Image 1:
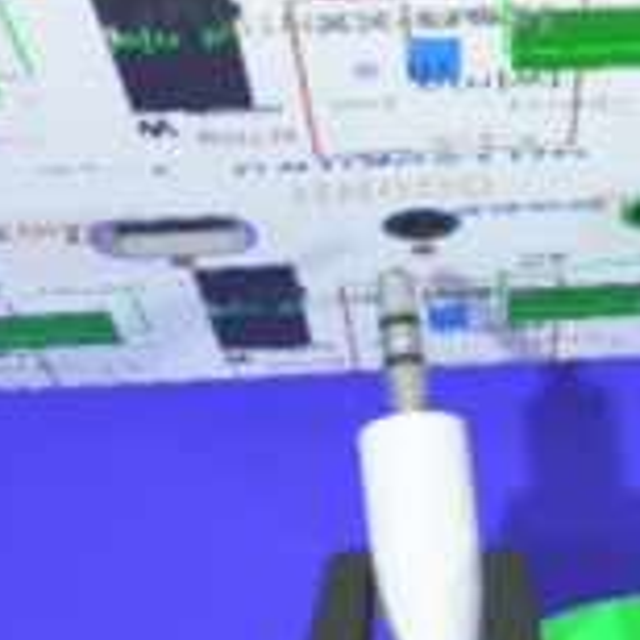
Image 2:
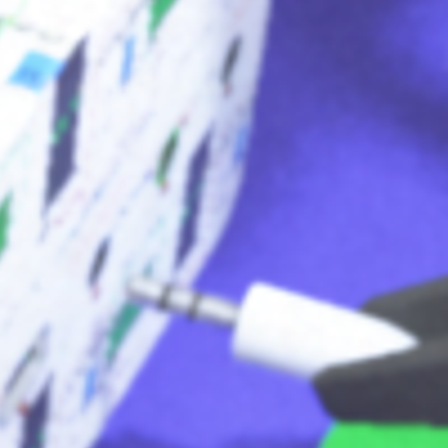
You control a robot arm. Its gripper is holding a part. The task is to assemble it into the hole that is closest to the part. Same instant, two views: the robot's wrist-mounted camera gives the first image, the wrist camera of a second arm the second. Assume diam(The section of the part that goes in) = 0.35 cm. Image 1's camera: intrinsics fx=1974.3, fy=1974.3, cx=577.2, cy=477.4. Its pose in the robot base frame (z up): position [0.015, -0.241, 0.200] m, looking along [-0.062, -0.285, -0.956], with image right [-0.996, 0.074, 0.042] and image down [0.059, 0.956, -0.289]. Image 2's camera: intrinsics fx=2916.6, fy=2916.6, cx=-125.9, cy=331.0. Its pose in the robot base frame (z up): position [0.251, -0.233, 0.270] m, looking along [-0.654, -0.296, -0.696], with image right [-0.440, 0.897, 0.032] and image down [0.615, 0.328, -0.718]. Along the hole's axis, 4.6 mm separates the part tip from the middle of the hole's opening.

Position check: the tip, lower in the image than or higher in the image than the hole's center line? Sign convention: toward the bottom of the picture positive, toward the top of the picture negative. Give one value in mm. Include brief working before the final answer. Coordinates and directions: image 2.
Tip at (127, 286), hole at (98, 262)
Gap along the axis ≈ 4.6 mm
Pushed straight in, it lands at (90, 273)
Its miss has a component of 13.3 px toward the bottom of the picture
Scale that way ≈ 8.77 px/mm
Offset = 13.3 / 8.77 = 1.5 mm
Answer: +1.5
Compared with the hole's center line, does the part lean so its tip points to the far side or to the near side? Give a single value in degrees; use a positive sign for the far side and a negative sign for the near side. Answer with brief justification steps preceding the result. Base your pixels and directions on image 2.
If it were straight, the part would be seen about 77° from end-on
It's seen about 80° from end-on
Its tail end leans 80 - 77 = 3° to the far side, so its tip points to the near side
Answer: -3
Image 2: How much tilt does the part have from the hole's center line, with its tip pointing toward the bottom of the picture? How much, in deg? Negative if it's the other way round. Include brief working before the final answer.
Tip at (127, 286)
20 mm back along its center line: (296, 338)
If it were straight, that would be at (293, 344)
The difference has a component of 6.5 px toward the top of the picture
At about 8.98 px/mm, that's 6.5 / 8.98 = 0.7 mm
Its tail end leans asin(0.7 / 20) = 2° that way, so its tip points toward the bottom of the picture
Answer: +2
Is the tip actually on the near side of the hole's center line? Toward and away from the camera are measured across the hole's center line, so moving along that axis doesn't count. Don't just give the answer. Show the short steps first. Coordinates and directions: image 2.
Image 2: tip at (127, 286), hole at (98, 262)
Image 1: tip at (394, 274), hole at (421, 224)
Let g be the gap along the axis, d the offset away from image 2's camera, and s the offset downward in image 2
s ≈ 1.5 mm
In image 2 it looks 4.0 mm out along the axis: 0.97 g + 0.23 d = 4.0
In image 1 it looks -2.5 mm across the axis (right is positive): 0.73 d - 0.69 s = -2.5
Solving: g = 4.6 mm, d = -2.0 mm
Answer: yes
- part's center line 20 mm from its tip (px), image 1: (420, 500)
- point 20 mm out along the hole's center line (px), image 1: (433, 447)
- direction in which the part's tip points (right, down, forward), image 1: [-0.13, -0.95, 0.28]
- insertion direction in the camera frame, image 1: [-0.07, -0.96, 0.29]
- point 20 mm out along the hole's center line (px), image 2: (262, 319)
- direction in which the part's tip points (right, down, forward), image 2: [-0.92, -0.30, 0.25]
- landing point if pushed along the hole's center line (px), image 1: (391, 224)
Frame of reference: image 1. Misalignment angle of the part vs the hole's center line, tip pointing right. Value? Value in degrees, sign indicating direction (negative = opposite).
-3
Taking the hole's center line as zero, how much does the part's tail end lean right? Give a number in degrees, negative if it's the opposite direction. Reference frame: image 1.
+3
